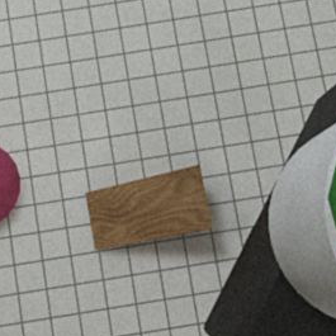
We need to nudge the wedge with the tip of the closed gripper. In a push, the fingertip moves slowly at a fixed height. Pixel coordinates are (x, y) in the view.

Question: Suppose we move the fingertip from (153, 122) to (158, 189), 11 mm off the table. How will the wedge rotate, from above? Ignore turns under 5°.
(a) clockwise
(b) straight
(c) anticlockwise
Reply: b
